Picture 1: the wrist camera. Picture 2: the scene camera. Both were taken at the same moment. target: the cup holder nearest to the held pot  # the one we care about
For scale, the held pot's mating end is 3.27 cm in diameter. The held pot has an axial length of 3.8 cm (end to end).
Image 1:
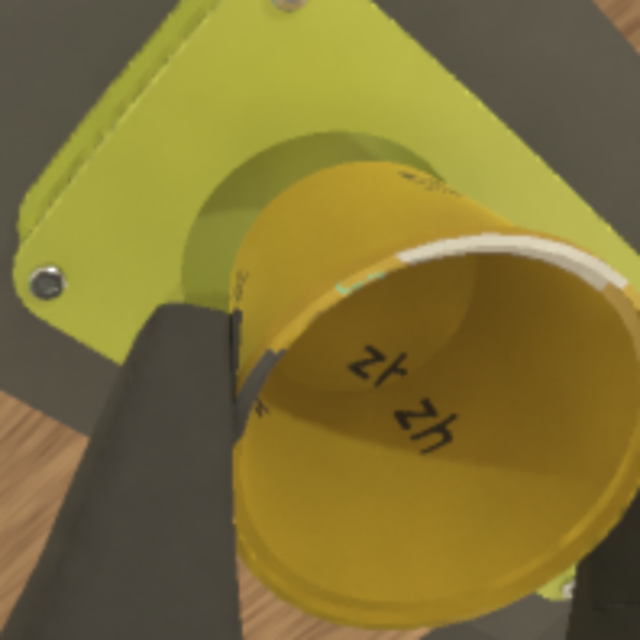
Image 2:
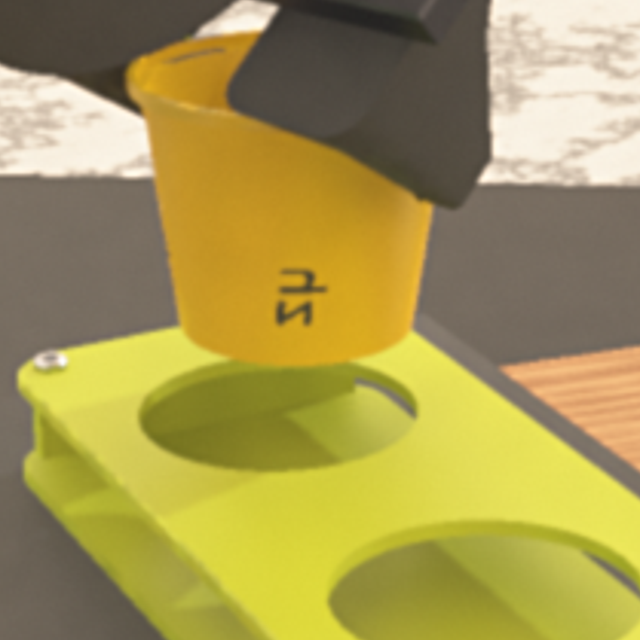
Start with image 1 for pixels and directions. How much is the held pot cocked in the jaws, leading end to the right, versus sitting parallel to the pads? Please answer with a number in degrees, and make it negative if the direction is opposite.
+1
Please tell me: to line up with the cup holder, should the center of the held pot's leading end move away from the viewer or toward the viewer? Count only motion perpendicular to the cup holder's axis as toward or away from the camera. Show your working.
Image 1: leading end at [359, 283], cup holder at [326, 267]
Image 2: leading end at [295, 324], cup holder at [277, 411]
Let g be the gap along the axis, d the offset away from image 1's camera, and s the offset to the right in image 1
s ≈ 2.9 mm
In image 1 it looks 3.5 mm out along the axis: 0.52 g + 0.85 d - 0.02 s = 3.5
In image 2 it looks 12.3 mm out along the axis: 0.91 g - 0.42 d = 12.3
Solving: g = 12.0 mm, d = -3.2 mm
=> away
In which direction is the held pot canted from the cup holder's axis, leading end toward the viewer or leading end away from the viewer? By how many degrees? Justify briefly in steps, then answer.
Leading end at [359, 283]
30 mm back along its center line: [434, 414]
If it were straight, that would be at [432, 426]
The difference has a component of 9.2 px toward the viewer
At about 7.32 px/mm, that's 9.2 / 7.32 = 1.3 mm
Its back end leans asin(1.3 / 30) = 2° that way, so its leading end points away from the viewer
=> away, 2 degrees
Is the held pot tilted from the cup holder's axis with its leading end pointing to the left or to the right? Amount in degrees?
left, 1 degree
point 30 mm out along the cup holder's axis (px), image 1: [385, 392]
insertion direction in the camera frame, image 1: [-0.32, -0.55, 0.77]
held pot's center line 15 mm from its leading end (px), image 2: [295, 224]
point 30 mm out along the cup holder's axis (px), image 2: [272, 215]
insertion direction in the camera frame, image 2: [0.04, 0.93, 0.37]
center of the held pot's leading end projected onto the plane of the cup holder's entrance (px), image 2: [298, 401]
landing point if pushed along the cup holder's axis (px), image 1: [337, 240]
